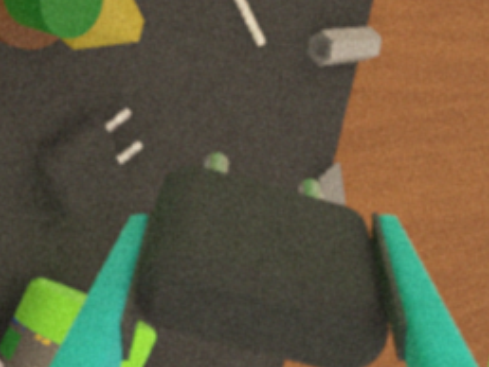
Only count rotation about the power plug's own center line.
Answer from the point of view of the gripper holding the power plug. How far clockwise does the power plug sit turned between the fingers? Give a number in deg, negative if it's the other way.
17

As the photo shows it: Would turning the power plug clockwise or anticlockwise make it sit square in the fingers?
Anticlockwise

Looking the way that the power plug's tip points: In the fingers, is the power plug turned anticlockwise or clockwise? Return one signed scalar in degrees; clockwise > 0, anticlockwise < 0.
17

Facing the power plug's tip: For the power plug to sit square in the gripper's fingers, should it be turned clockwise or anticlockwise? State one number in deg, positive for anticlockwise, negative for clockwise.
-17
